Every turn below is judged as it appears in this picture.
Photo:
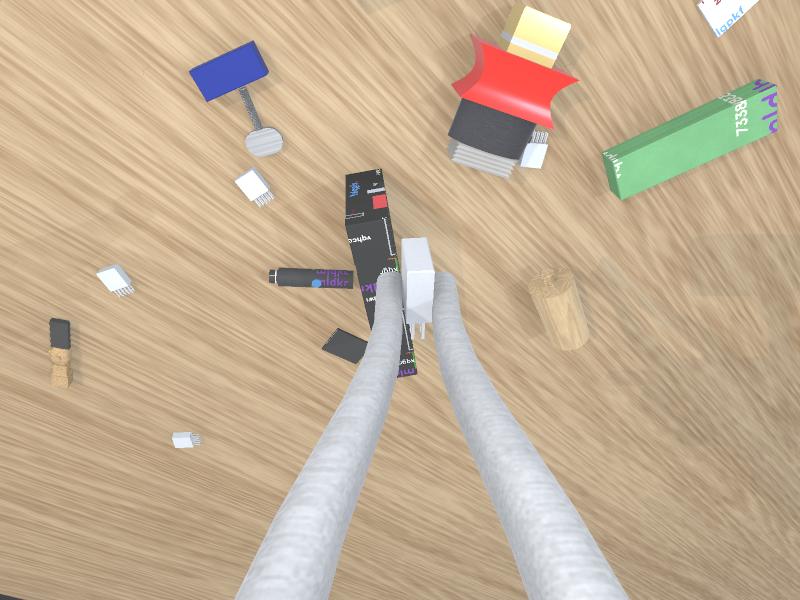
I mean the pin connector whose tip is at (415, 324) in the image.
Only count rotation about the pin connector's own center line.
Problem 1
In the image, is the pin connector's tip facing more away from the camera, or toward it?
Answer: away

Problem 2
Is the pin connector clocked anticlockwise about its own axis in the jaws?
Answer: yes
